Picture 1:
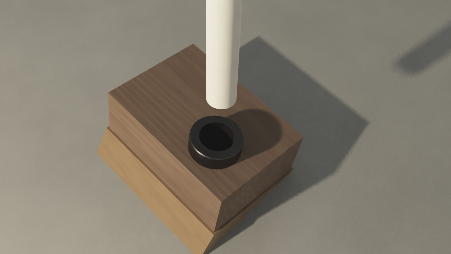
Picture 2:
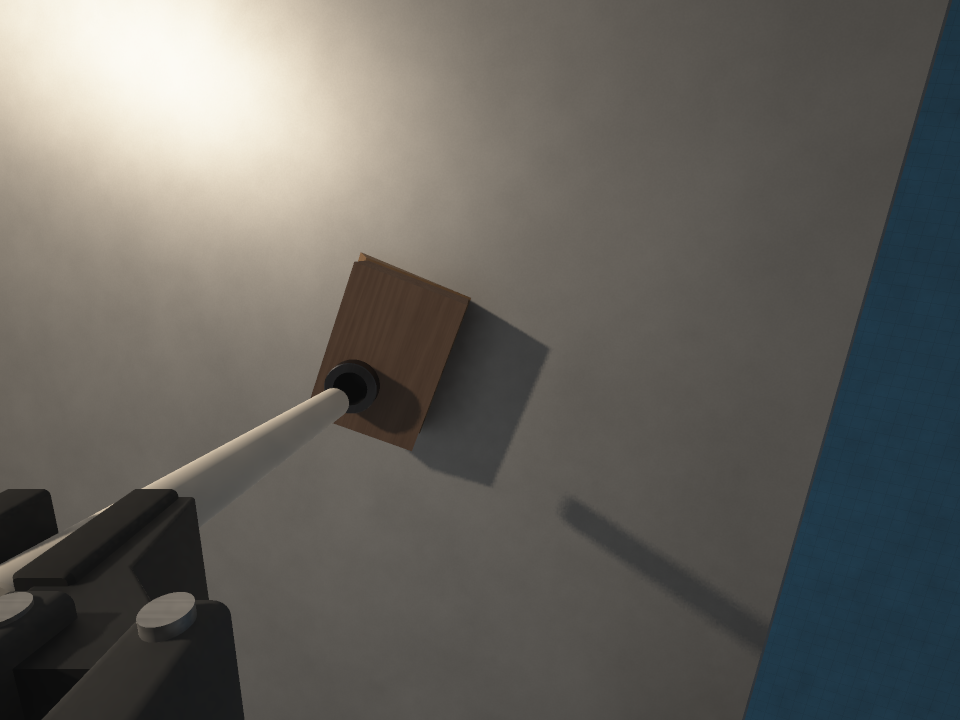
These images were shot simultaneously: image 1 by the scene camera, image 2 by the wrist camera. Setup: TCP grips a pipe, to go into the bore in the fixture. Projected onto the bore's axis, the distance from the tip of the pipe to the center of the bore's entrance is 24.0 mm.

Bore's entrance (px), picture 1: (216, 136)
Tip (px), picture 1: (221, 98)
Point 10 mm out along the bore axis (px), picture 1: (219, 121)
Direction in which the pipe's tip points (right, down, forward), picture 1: [-0.03, 0.66, 0.75]
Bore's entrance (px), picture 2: (350, 388)
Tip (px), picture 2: (333, 403)
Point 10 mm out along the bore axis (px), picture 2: (343, 395)
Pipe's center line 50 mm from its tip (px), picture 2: (283, 436)
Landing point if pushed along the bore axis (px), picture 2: (349, 386)
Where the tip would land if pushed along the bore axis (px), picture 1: (214, 135)

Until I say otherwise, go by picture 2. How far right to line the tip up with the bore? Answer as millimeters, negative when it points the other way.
0.0

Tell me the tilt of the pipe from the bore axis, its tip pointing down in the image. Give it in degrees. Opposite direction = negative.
7

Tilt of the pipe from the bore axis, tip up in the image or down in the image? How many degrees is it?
Down, 7 deg

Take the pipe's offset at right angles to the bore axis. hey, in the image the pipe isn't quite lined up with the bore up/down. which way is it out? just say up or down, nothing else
up

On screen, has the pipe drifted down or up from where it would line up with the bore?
Up
